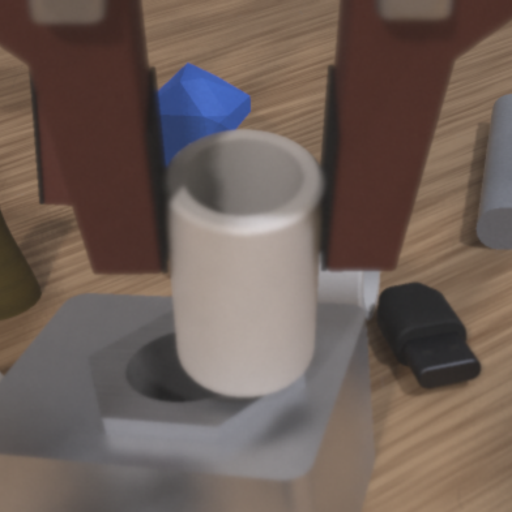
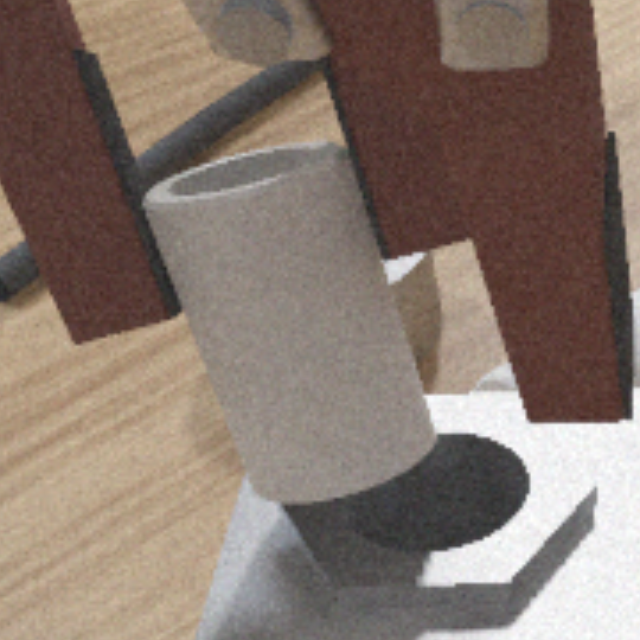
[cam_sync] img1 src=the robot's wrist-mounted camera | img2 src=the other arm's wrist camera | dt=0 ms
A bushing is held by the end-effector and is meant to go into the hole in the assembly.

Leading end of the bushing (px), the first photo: (245, 343)
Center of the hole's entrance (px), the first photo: (192, 363)
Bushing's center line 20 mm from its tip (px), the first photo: (244, 241)
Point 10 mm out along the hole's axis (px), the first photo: (182, 305)
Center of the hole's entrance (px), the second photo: (436, 489)
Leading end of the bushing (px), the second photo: (345, 458)
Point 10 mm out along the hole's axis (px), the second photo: (422, 414)
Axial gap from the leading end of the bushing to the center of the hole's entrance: 4.2 mm
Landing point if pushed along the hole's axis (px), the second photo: (352, 489)
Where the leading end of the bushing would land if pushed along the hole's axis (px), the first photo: (249, 368)

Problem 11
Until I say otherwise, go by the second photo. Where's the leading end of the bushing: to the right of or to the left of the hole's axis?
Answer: Left

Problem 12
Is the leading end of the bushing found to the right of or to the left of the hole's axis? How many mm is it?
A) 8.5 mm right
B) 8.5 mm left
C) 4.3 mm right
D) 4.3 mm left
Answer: B

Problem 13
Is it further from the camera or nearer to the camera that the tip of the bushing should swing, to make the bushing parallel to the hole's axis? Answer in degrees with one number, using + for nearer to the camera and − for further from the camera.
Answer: -16

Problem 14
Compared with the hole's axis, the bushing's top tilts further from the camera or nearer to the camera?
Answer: Further

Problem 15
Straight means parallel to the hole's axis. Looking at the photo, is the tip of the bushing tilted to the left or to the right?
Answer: To the right.

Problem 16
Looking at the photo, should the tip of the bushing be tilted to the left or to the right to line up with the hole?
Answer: To the left.

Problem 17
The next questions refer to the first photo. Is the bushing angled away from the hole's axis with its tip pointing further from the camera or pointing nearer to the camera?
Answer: Further
